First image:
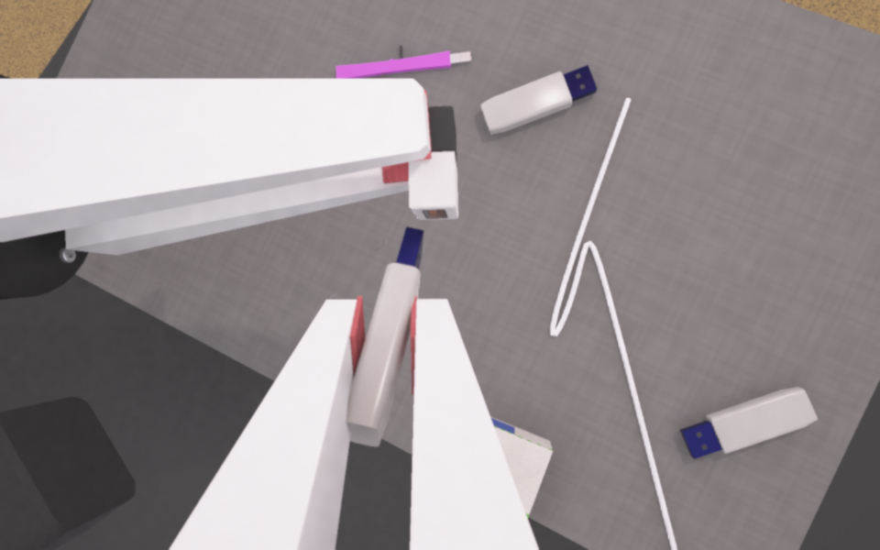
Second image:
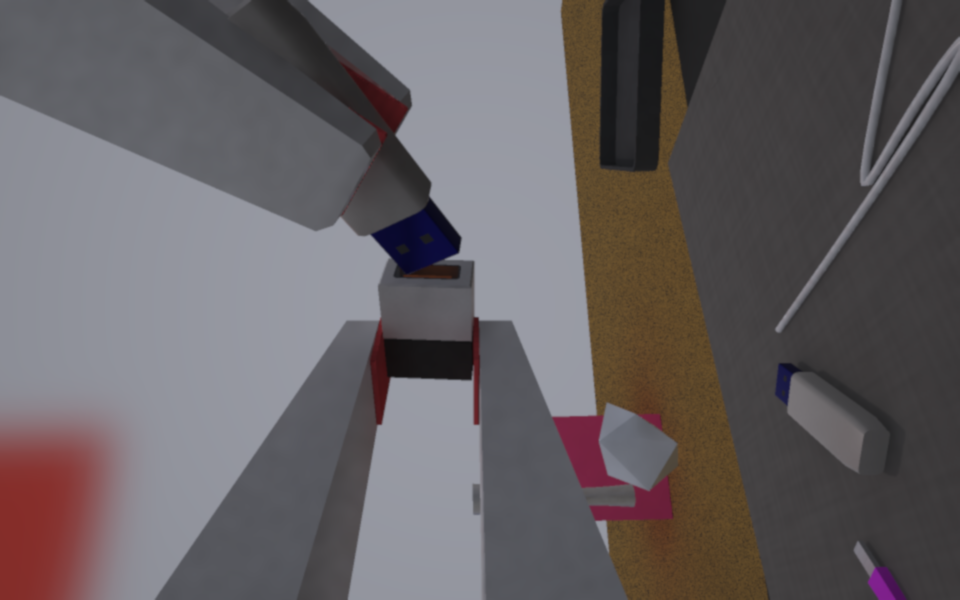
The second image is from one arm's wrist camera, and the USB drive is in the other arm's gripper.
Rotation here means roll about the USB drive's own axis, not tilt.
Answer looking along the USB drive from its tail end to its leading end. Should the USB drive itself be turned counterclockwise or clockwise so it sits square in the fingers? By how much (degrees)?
3 degrees counterclockwise
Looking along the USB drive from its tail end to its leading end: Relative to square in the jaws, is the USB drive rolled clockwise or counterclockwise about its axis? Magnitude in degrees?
3 degrees clockwise
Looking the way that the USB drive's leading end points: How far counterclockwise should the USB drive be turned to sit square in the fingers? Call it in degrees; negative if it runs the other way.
+3
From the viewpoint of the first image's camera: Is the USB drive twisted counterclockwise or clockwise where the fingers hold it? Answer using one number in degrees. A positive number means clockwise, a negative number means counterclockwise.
+3
